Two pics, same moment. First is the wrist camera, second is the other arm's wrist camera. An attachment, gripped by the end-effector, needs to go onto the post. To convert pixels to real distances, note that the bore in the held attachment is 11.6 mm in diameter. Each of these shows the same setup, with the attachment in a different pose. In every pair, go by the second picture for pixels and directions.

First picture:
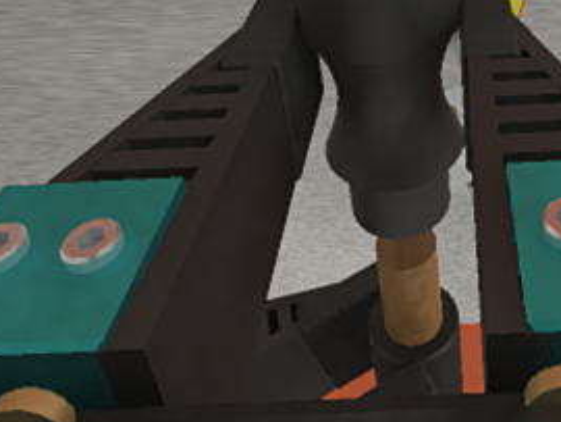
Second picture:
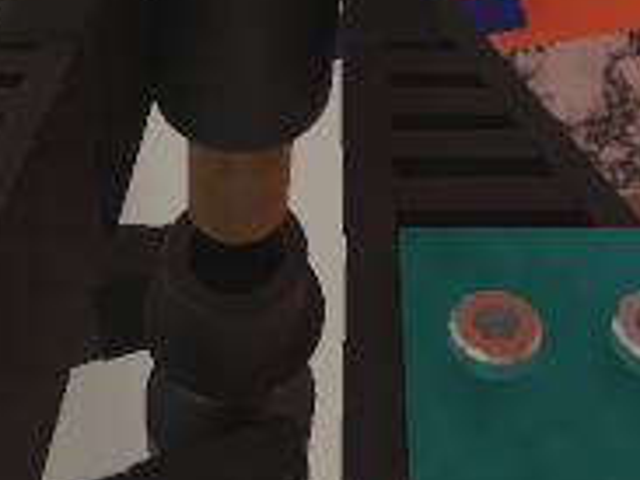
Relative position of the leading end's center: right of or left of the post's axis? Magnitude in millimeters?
0.0 mm
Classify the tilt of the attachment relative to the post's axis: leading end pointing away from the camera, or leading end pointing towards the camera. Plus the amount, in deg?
0°
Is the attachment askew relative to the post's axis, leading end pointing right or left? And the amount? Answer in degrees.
0°

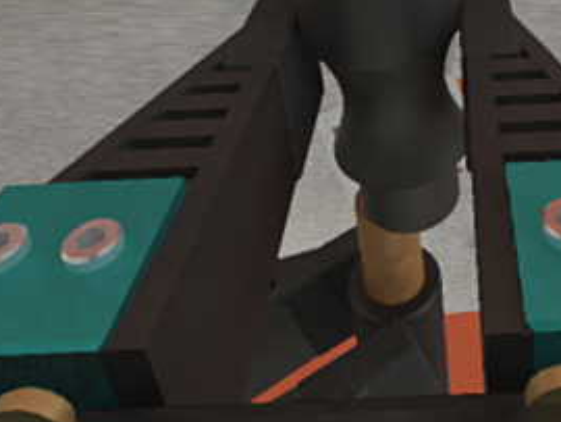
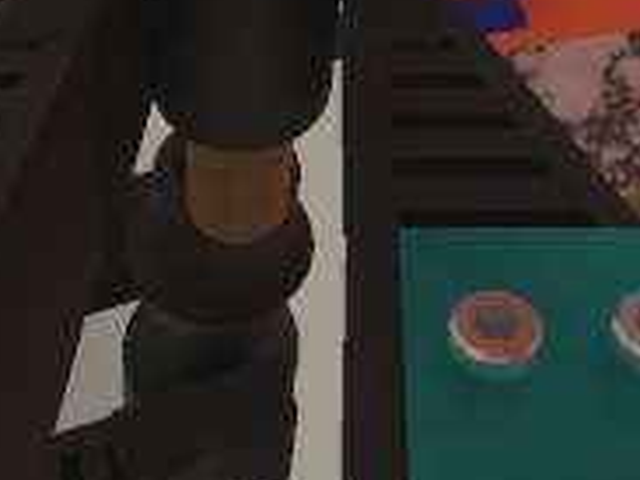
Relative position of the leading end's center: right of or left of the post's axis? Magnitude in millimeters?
1.4 mm left
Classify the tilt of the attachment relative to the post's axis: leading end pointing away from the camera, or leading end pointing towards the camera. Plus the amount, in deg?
3° away
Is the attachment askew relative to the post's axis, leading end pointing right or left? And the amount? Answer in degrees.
2° right

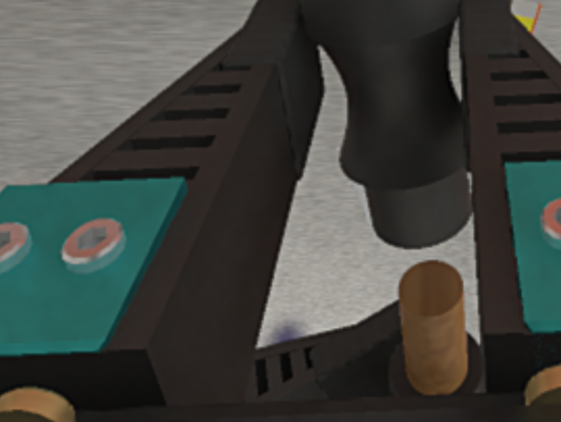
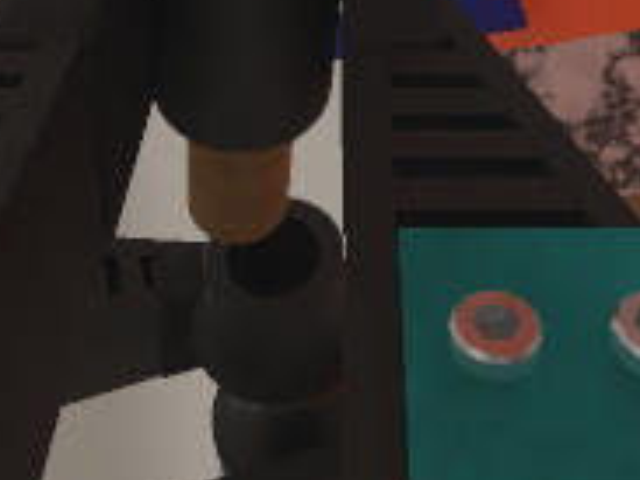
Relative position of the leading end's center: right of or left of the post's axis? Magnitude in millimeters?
4.5 mm right
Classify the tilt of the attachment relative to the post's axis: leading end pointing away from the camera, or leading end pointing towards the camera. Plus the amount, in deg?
3° away
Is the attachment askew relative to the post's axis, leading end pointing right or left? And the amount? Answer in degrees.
8° left

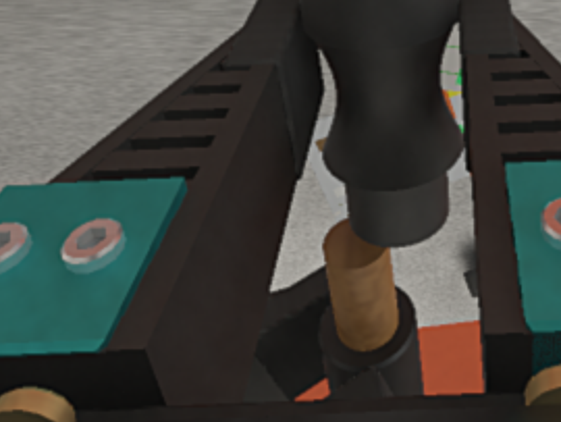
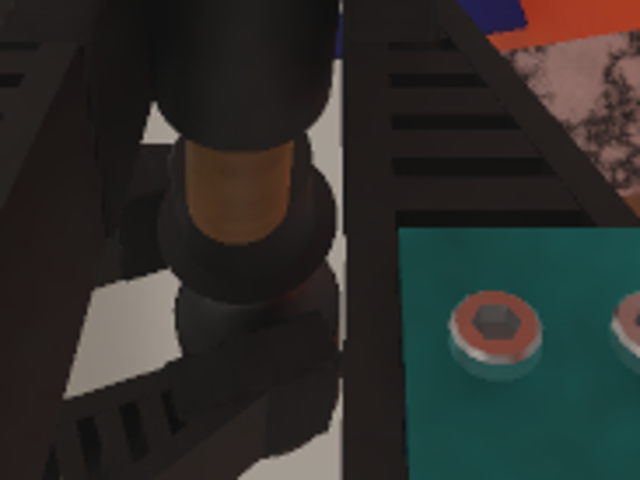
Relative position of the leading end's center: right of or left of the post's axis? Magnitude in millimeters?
0.1 mm right
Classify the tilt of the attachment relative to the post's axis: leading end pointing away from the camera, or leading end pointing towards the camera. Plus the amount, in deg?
2° towards
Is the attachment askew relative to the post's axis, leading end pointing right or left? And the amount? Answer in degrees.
5° left

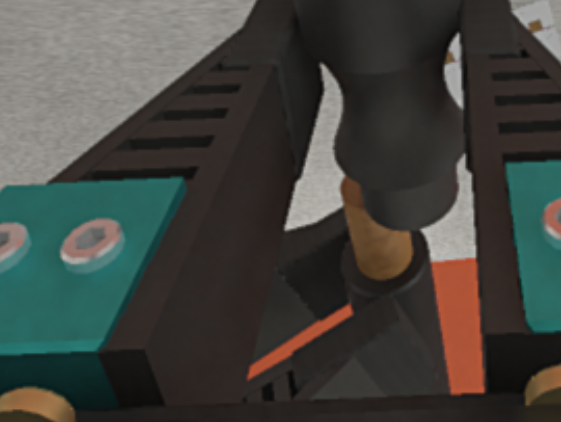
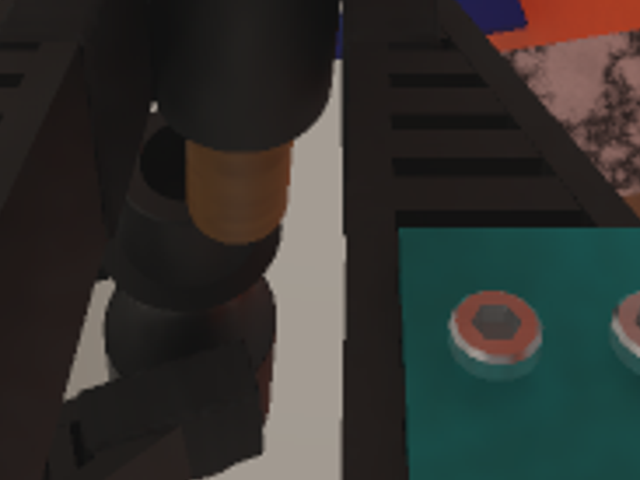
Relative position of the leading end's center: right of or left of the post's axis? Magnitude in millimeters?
5.7 mm left
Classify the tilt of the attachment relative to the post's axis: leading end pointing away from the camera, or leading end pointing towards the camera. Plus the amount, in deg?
0°
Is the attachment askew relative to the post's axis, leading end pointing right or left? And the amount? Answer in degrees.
0°

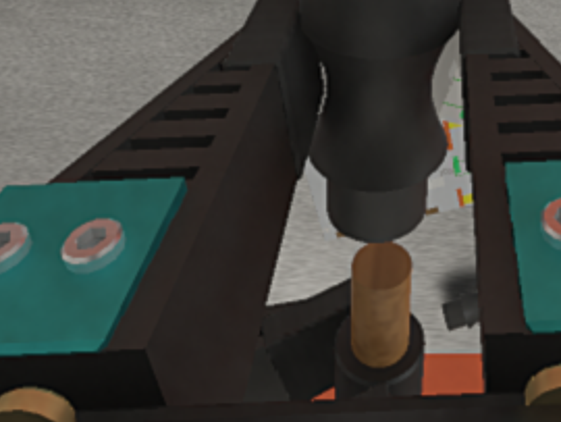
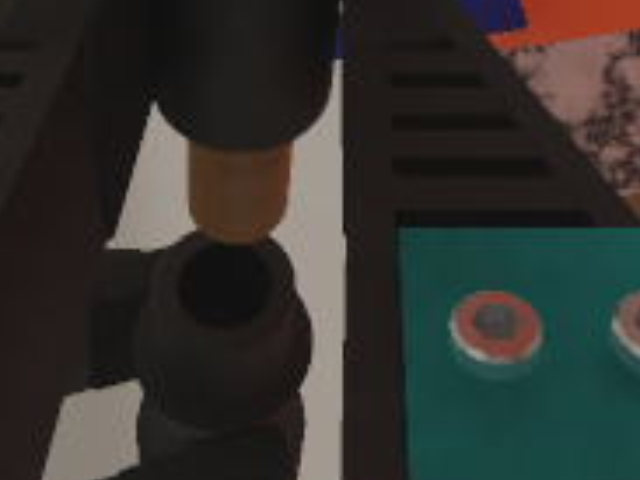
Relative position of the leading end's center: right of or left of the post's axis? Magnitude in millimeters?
1.2 mm left
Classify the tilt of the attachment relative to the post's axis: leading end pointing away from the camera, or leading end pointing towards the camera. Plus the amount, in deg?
0°
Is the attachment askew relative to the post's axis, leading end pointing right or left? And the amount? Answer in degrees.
0°
